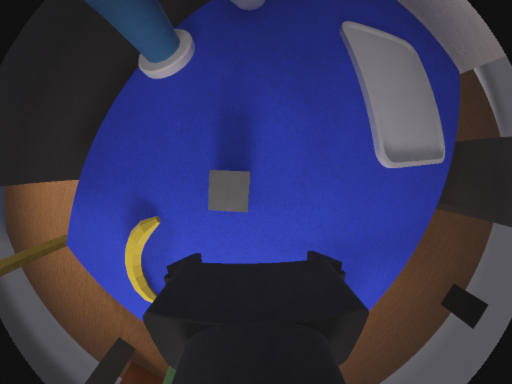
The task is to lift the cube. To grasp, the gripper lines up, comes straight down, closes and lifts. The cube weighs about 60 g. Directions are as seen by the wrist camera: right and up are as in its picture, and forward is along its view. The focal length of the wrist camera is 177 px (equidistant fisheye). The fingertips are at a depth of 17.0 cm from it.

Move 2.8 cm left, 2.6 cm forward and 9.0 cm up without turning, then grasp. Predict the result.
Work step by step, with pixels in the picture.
Open fingertips: [183, 173] and [278, 170]
Their height above the table: 1.7 cm
Way in: clear.
The fingers overlap it by 2.4 cm from their tips.
Width at the pads: 4.0 cm
Once gripped, the pads press on it head-on.
Weight: about 60 g
Center of mass: [230, 189], 1.9 cm horizontally from the middle of where it's gripped
The pads can hold that.
Answer: It's held firmly, and lifts cleanly.
